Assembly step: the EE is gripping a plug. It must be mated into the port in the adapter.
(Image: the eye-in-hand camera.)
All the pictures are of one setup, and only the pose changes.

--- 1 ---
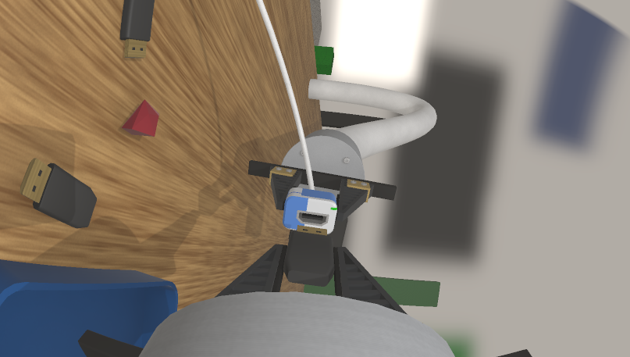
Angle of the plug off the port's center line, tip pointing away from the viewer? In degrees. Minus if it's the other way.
0

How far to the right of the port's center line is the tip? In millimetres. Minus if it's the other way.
+0.1

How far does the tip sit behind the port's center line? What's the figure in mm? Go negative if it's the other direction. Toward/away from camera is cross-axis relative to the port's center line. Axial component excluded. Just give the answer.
-0.1

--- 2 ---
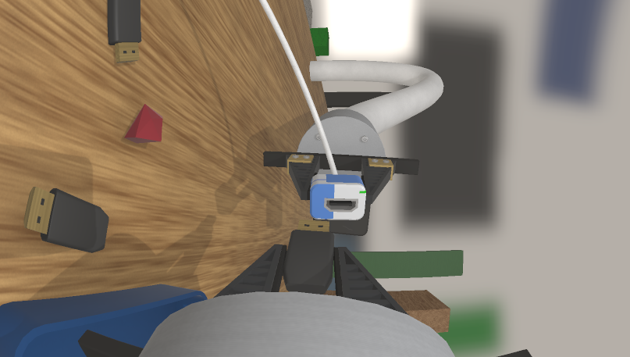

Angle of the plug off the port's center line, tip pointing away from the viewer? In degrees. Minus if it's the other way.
-10

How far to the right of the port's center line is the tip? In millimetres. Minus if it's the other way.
-13.2

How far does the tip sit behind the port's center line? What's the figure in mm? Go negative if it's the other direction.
+4.4

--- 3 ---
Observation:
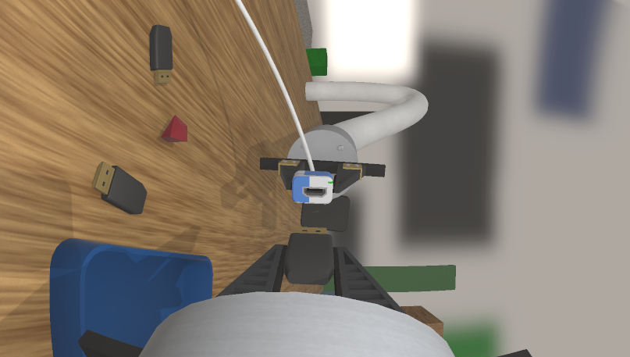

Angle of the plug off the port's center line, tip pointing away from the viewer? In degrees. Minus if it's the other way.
0

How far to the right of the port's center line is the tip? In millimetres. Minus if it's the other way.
0.0

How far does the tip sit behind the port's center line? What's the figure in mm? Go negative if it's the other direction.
0.0

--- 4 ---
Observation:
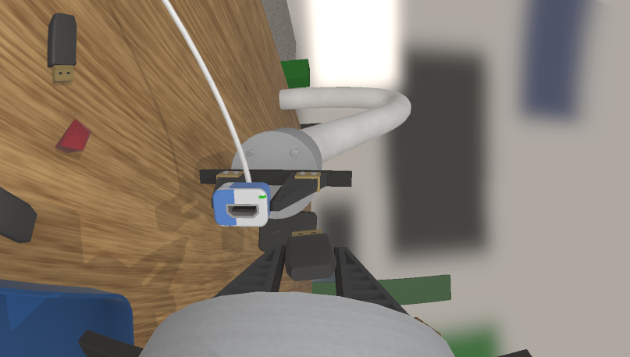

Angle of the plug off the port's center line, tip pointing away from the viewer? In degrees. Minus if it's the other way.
+4

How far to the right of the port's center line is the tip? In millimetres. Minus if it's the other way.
+33.2

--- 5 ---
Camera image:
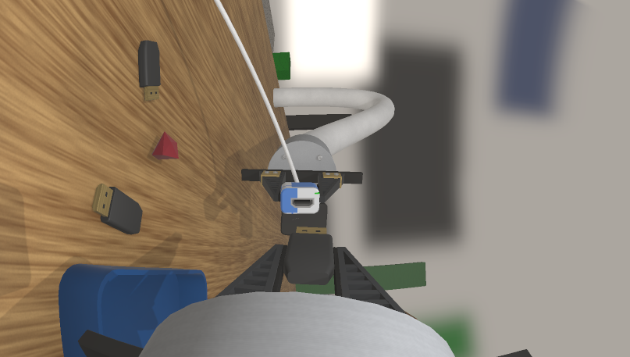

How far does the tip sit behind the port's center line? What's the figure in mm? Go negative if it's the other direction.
-9.7

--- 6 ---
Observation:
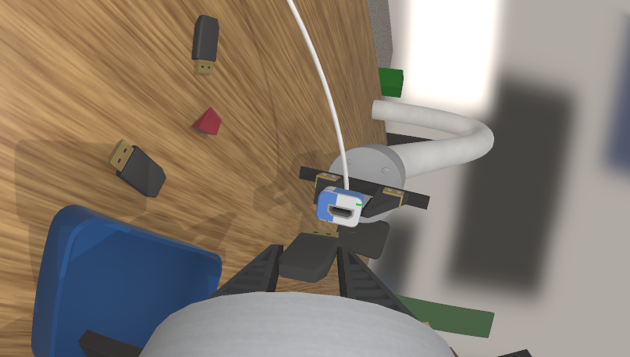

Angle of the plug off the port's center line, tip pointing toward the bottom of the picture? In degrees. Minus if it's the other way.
0

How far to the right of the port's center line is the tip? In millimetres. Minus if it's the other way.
+0.2

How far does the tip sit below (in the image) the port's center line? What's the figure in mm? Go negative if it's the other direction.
-2.2

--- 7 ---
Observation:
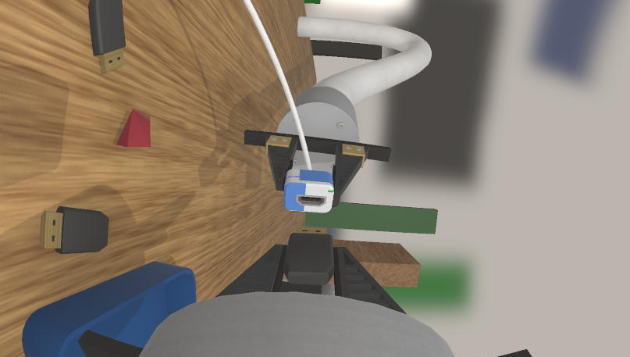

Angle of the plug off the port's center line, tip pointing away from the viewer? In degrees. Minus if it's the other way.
+15

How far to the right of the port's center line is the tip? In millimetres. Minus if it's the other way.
+0.1

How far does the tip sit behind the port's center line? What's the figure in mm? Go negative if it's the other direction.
-1.8

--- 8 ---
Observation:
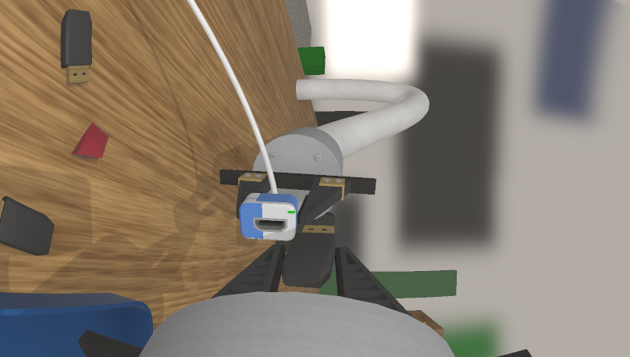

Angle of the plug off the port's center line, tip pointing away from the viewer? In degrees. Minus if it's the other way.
-6

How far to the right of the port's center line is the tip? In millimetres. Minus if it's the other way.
+23.6
